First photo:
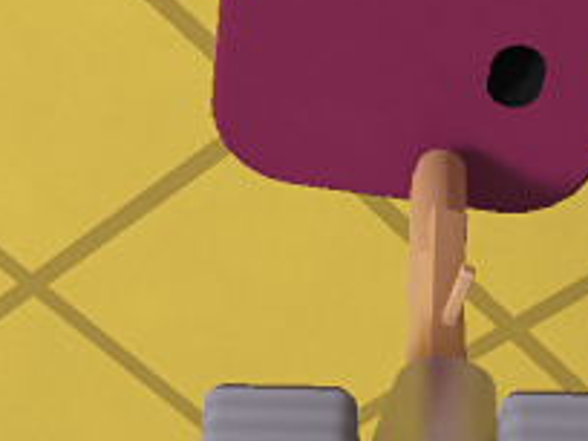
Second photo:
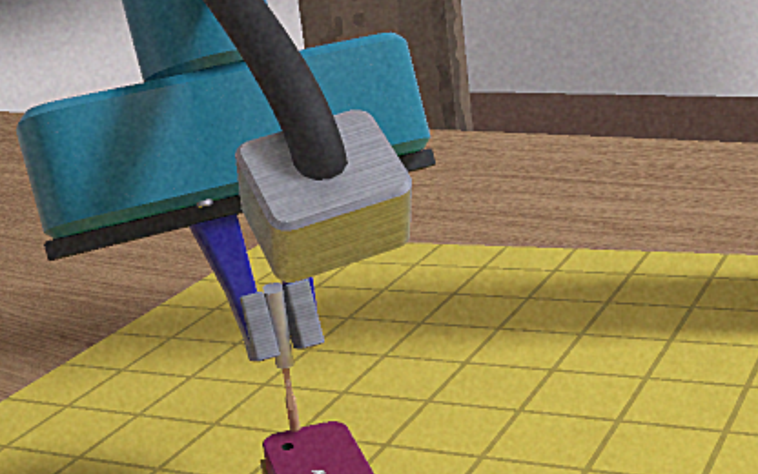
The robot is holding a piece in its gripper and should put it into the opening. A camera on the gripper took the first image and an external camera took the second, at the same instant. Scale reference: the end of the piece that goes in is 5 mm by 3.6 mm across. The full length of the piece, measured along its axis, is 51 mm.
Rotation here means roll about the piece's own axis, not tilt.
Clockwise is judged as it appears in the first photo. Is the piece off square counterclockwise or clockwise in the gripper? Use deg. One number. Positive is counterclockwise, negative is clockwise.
-16.0
